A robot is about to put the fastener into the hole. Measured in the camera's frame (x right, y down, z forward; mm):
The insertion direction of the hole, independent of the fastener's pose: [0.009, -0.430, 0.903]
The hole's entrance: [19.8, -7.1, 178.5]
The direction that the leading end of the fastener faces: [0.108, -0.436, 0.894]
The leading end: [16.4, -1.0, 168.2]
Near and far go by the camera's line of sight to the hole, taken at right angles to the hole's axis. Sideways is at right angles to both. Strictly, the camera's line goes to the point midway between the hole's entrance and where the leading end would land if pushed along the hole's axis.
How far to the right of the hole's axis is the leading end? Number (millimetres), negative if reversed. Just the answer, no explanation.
-3.5
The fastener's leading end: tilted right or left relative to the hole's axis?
right
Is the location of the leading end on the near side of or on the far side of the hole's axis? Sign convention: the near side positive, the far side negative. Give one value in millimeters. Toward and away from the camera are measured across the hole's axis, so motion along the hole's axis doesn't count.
-0.3
